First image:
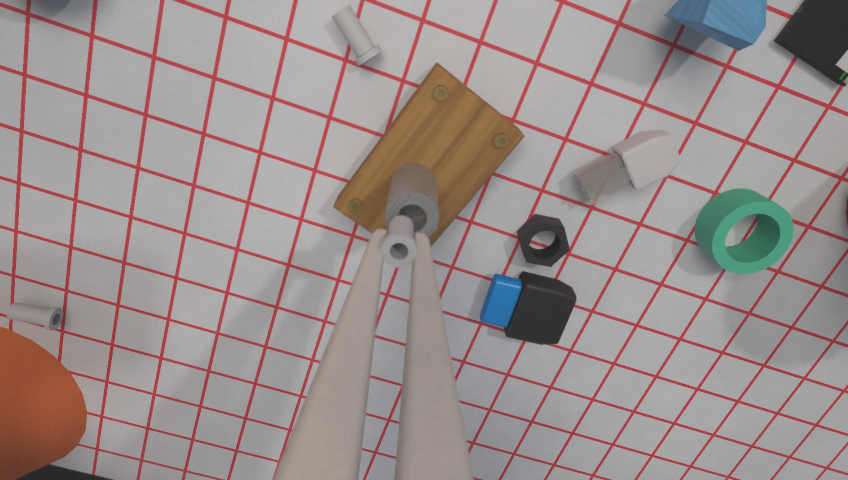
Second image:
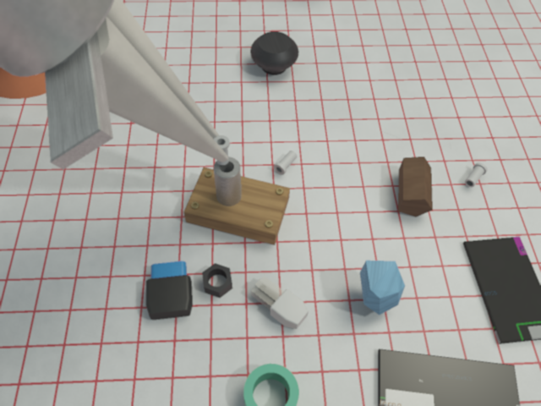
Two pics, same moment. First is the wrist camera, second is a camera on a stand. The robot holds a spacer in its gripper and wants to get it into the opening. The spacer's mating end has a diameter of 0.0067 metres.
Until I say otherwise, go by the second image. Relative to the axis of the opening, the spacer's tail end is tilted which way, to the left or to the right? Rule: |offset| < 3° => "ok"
ok
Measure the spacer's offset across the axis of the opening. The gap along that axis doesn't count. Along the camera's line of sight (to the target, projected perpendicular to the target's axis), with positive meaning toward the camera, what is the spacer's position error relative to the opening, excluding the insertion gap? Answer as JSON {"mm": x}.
{"mm": -2.4}
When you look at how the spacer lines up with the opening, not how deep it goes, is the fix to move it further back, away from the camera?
No
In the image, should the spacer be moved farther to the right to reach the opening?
Yes
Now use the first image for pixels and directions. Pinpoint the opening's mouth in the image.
[411, 218]
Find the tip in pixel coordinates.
[401, 226]
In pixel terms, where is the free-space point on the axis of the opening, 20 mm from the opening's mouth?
[410, 248]
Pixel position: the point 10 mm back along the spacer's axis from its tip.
[400, 241]
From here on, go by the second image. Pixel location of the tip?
[222, 160]
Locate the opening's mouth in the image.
[226, 166]
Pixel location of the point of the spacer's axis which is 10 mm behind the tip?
[221, 149]
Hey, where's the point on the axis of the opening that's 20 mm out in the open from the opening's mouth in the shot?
[225, 144]
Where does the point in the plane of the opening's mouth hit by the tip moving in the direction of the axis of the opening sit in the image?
[223, 163]
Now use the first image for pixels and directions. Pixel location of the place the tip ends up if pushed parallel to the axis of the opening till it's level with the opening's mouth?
[401, 222]
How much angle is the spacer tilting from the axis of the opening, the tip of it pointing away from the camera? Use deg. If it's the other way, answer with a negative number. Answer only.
0.0
